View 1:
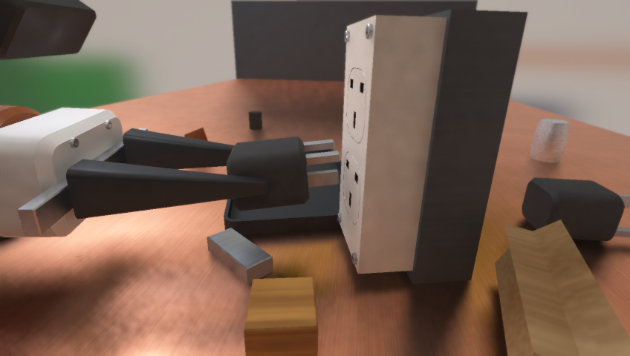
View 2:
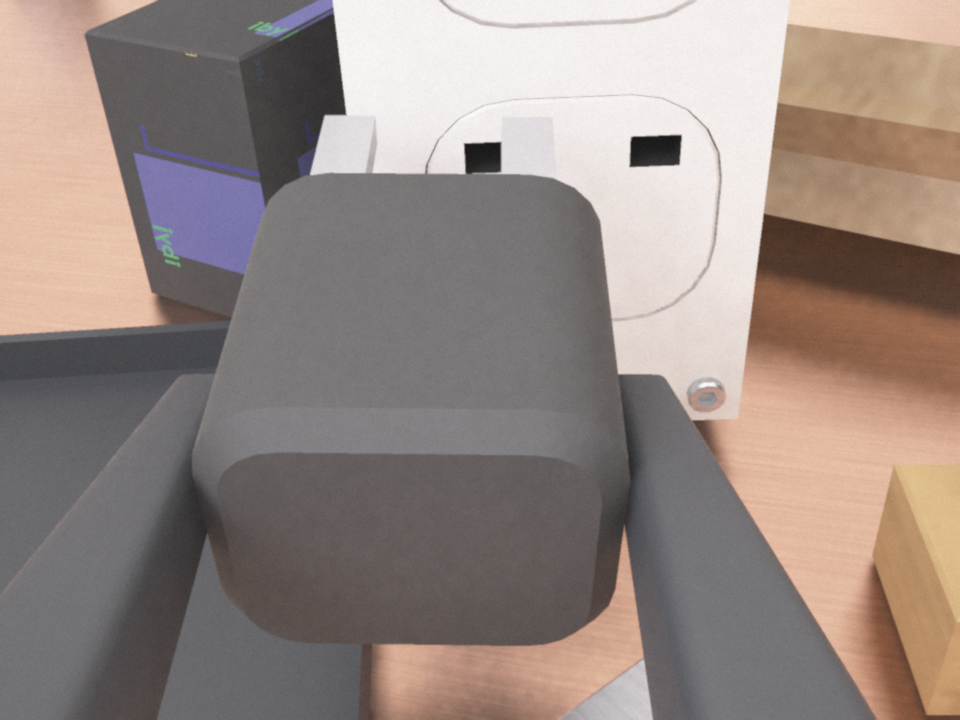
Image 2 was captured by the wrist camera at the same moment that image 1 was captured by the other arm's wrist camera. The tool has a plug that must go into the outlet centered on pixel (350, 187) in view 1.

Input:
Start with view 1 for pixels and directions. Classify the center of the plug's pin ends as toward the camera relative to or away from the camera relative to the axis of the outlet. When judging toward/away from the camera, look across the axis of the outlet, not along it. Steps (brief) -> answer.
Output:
View 1: tip at [337, 164], outlet at [350, 187]
View 2: tip at [441, 192], outlet at [572, 217]
Let g be the gap along the axis, d the offset away from view 1's camera, and s the offset downward in view 1
s ≈ -12.7 mm
In view 1 it looks 7.3 mm out along the axis: 0.98 g + 0.21 d + 0.01 s = 7.3
In view 2 it looks -16.5 mm across the axis (right is positive): -0.97 d + 0.23 s = -16.5
Solving: g = 4.6 mm, d = 14.0 mm
Answer: away
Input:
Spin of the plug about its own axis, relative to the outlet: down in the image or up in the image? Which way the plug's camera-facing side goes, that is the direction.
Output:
down
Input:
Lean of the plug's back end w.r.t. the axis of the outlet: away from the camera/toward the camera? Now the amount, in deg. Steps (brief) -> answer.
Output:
If it were straight, the plug would be seen about 80° from end-on
It's seen about 83° from end-on
Its back end leans 83 - 80 = 3° away from the camera, so its tip points toward the camera
Answer: away, 3 degrees
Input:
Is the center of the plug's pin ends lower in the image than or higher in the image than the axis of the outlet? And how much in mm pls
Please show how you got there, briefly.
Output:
Tip at [337, 164], outlet at [350, 187]
Gap along the axis ≈ 4.5 mm
Pushed straight in, it lands at [345, 164]
Its miss has a component of 22.4 px up in the image
Scale that way ≈ 1.76 px/mm
Offset = 22.4 / 1.76 = 12.7 mm
Answer: higher, 12.7 mm
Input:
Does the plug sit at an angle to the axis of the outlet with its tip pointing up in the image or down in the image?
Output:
up
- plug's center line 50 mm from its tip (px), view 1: [251, 174]
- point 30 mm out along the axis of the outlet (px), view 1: [295, 188]
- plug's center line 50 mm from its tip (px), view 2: [419, 475]
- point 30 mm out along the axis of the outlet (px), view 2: [590, 342]
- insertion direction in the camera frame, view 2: [0.00, -0.59, 0.81]
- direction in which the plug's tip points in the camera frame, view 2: [0.02, -0.67, 0.75]
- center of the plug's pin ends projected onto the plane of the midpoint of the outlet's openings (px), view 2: [441, 177]
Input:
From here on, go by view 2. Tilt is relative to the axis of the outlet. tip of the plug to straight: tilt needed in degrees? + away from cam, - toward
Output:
+6°
